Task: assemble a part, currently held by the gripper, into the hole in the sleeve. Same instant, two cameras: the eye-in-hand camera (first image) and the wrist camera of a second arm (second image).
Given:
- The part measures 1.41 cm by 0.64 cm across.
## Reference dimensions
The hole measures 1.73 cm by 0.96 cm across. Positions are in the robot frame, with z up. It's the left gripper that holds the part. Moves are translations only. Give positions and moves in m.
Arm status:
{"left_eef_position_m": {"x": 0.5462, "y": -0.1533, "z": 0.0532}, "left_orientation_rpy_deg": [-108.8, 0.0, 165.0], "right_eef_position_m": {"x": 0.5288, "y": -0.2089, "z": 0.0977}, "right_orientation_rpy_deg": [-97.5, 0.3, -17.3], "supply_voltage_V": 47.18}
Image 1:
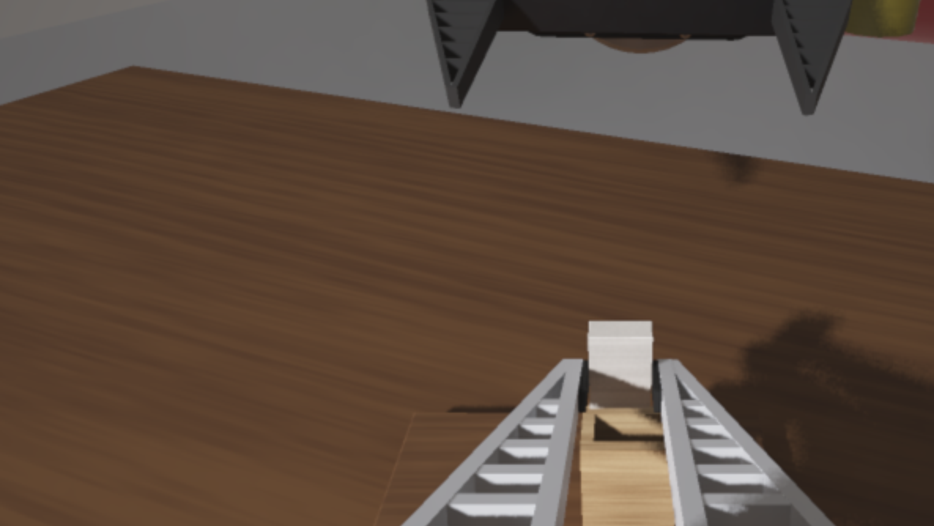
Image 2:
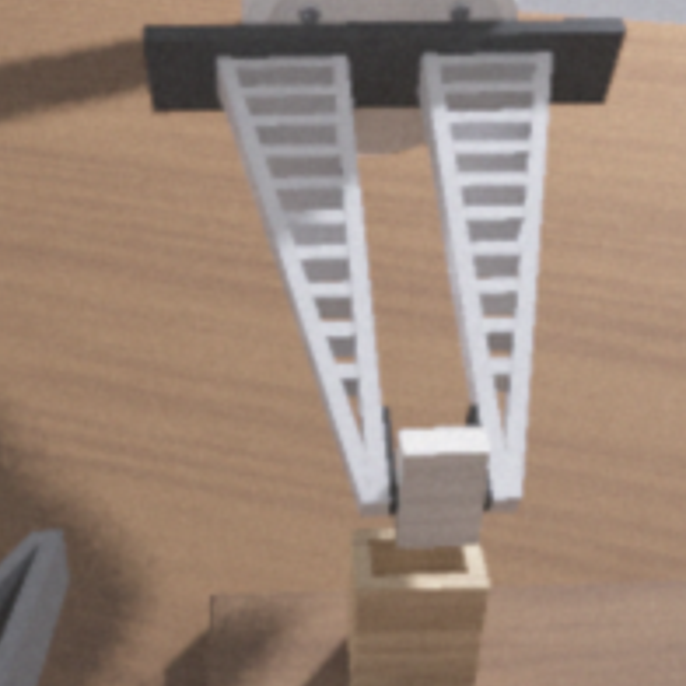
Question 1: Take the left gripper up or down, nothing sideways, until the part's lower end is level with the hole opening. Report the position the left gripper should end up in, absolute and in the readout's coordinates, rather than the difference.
{"x": 0.5462, "y": -0.1533, "z": 0.0462}
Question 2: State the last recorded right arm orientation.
[-97.5, 0.3, -17.3]
